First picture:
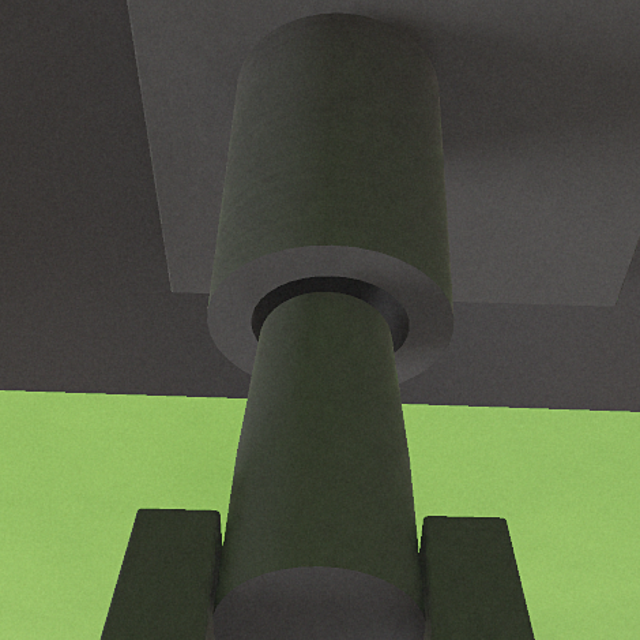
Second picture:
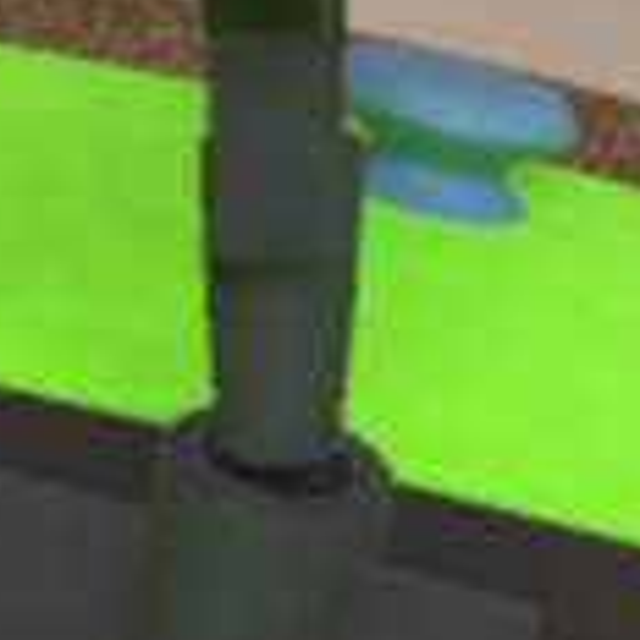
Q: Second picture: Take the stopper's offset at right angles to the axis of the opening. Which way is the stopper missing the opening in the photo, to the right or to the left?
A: It's missing it to the left.
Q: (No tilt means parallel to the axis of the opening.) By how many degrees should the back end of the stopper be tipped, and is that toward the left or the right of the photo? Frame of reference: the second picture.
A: 11°, toward the right.
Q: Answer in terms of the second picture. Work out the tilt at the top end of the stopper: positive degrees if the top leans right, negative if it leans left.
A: -11°
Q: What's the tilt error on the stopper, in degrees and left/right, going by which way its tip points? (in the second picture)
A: 11° right
